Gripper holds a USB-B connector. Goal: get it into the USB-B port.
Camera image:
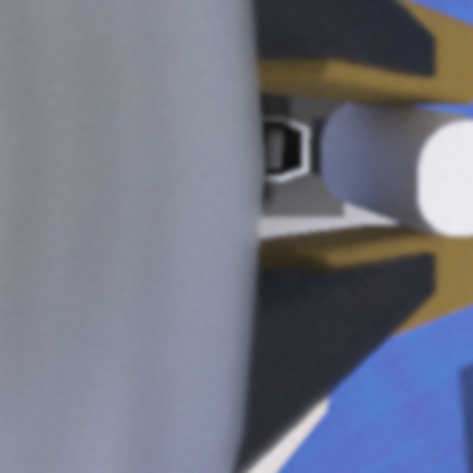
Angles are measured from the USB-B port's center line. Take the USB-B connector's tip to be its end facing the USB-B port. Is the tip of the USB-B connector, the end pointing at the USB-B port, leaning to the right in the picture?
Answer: No
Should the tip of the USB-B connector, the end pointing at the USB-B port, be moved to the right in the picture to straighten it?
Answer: Yes
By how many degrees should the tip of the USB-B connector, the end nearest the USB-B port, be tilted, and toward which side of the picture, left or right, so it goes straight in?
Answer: 3° to the right
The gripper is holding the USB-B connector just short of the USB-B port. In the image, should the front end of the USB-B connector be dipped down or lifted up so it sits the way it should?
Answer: down
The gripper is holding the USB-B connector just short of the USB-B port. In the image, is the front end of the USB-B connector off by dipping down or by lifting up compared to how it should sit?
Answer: up
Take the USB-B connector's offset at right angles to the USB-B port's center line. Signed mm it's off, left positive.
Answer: -3.9 mm
